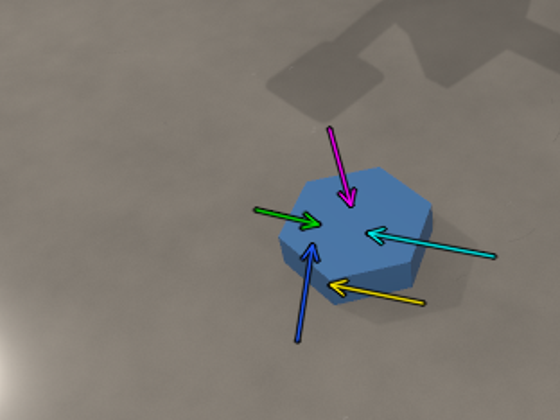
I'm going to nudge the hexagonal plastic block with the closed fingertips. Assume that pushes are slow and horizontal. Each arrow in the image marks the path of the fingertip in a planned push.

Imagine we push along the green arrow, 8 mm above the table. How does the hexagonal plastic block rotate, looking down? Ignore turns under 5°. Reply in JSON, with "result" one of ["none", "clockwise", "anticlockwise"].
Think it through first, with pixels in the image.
The push goes from [256, 209] to [317, 224].
In the image, it goes mostly right.
The center of mass is at [357, 233].
The push's line passes through the center of mass.
Pushing right, through the center of mass, slides it with almost no turn.
Answer: {"result": "none"}
